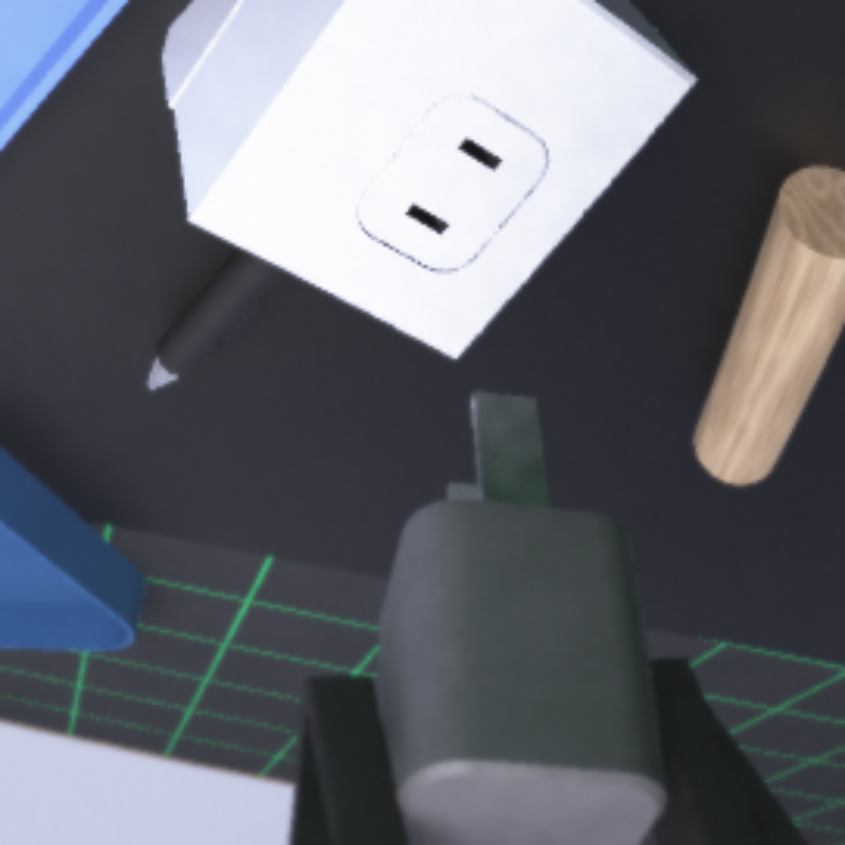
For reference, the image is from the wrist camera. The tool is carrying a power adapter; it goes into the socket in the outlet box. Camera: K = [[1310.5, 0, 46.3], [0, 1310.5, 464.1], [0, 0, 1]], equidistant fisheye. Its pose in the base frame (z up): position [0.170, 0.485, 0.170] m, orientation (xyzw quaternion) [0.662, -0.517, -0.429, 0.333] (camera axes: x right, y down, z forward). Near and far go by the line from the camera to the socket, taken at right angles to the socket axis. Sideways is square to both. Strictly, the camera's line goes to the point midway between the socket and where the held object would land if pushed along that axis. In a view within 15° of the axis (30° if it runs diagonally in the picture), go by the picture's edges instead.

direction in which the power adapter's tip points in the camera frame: [0.18, -0.70, 0.69]
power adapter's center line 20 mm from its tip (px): (502,596)
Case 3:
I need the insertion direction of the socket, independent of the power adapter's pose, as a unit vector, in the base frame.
[-0.41, 0.14, -0.90]
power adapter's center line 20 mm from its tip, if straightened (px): (537,590)
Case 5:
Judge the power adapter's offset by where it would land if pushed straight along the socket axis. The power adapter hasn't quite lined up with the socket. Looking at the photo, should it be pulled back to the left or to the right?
It should be pulled back to the right.
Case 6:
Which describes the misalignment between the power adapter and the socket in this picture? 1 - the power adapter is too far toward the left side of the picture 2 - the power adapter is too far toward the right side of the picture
1
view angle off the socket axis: 33 degrees
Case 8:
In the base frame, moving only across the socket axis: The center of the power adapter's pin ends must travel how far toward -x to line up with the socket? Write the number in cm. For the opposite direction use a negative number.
0.4
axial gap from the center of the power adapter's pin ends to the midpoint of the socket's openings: 6.3 cm
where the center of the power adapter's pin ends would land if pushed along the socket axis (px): (380,145)
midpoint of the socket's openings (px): (453,187)
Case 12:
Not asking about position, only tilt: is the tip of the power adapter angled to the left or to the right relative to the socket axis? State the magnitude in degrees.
9 degrees right
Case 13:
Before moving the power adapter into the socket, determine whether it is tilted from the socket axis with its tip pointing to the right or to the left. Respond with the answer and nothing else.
right
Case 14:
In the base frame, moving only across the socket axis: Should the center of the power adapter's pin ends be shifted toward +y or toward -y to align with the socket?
-y
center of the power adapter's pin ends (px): (489,444)
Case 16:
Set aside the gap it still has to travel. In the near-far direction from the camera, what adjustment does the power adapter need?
Move it farther from the camera.
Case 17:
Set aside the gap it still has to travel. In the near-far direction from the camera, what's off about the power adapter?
It's too near the camera.
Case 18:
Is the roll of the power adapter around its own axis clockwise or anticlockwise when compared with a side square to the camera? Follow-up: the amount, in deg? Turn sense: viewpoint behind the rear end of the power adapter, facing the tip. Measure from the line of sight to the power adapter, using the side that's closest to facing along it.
16 degrees clockwise
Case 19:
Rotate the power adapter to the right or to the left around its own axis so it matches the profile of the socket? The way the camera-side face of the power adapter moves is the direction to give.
right
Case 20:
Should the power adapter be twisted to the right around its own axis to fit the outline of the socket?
yes
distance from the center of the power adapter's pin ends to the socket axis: 1.3 cm
